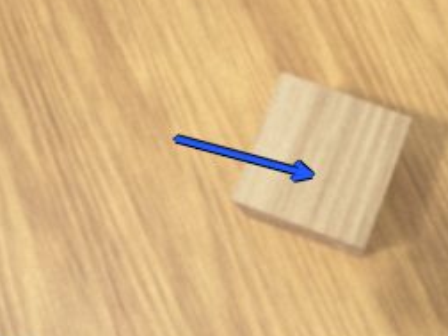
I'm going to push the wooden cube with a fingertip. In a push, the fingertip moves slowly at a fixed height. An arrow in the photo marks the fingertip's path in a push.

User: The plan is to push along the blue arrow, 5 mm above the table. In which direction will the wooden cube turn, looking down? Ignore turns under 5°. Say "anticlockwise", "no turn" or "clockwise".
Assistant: no turn

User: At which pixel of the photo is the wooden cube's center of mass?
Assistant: (323, 171)

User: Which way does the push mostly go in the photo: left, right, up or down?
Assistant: right

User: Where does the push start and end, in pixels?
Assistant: From (177, 138) to (309, 174)
